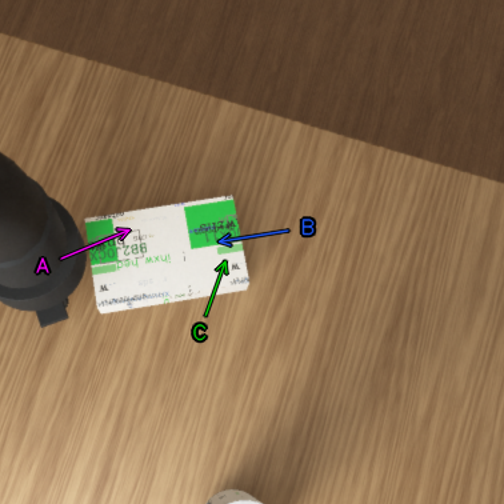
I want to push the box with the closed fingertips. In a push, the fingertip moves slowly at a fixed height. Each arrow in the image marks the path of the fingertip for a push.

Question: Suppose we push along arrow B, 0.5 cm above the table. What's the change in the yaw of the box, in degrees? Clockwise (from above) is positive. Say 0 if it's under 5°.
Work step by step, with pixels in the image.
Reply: The push goes from (288, 230) to (219, 241).
In the image, it goes mostly left.
The center of mass is at (166, 254).
The push's line passes through the center of mass.
Pushing left, through the center of mass, slides it with almost no turn.
Answer: 0
